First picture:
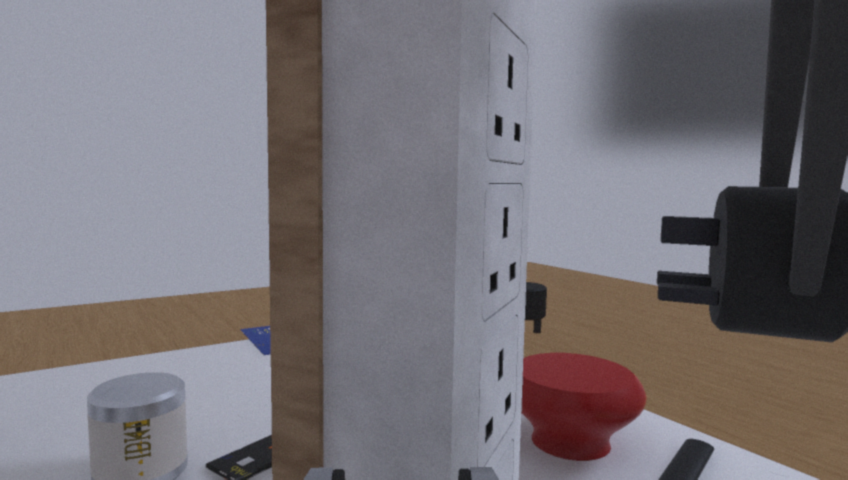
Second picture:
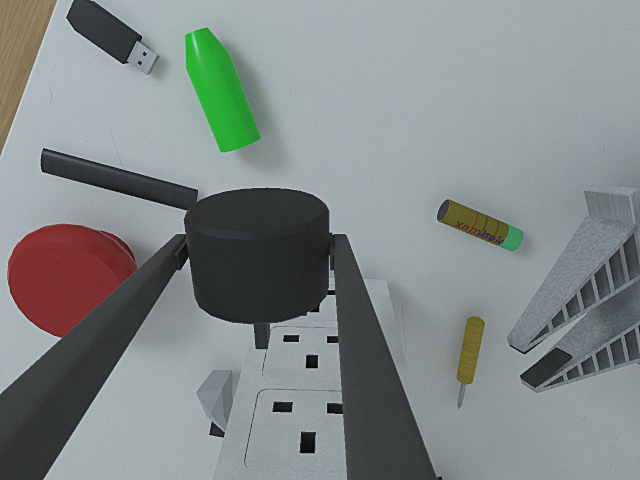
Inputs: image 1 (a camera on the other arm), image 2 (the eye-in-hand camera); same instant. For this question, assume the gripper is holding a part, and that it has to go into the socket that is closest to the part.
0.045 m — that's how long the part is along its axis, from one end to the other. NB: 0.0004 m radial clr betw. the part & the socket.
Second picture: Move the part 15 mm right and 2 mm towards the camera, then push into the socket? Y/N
Yes. It's already straight, so go ahead.
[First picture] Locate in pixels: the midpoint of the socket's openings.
x=504, y=246
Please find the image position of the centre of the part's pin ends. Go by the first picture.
x=659, y=253
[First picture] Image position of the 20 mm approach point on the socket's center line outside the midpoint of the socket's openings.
x=570, y=250
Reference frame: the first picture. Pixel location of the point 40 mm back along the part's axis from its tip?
x=815, y=263
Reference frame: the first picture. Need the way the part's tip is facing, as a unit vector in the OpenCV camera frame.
[-0.93, -0.06, 0.37]
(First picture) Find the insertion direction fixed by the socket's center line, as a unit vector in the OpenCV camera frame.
[-0.92, -0.06, 0.40]
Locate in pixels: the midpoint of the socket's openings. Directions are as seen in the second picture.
x=308, y=426
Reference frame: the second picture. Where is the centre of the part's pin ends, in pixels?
x=265, y=329
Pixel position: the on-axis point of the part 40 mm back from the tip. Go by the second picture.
x=258, y=222
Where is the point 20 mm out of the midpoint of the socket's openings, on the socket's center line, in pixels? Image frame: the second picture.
x=309, y=386
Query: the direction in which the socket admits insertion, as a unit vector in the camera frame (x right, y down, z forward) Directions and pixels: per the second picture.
[-0.02, 0.91, 0.41]
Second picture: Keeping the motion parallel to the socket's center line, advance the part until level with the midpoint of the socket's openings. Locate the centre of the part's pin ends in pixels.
x=269, y=423
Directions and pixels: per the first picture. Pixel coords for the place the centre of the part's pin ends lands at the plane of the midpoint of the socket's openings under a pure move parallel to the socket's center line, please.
x=516, y=244
